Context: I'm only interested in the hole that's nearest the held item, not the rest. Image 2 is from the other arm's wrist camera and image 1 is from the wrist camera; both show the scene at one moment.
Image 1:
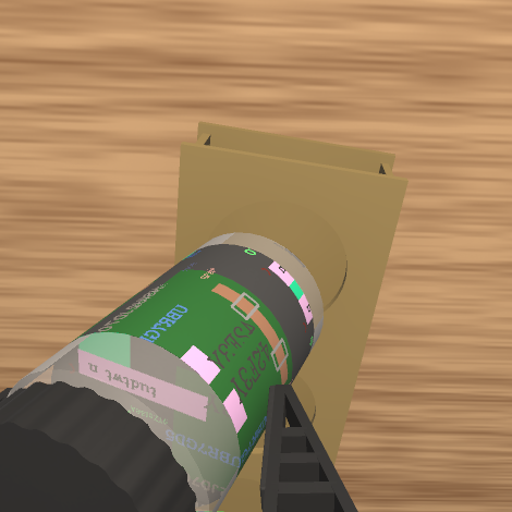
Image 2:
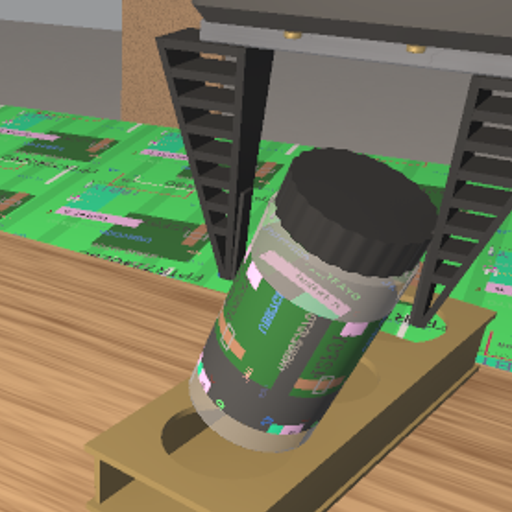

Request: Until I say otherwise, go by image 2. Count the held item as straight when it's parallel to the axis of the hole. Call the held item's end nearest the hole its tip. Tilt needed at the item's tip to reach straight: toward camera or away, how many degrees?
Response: Toward, 10°
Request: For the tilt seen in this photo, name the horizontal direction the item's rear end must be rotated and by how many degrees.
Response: Left, 16°
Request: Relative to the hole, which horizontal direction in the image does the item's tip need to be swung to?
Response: Right
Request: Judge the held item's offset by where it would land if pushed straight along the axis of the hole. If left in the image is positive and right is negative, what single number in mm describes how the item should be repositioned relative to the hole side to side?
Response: +8 mm
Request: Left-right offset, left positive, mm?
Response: -8 mm
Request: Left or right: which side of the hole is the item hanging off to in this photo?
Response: right
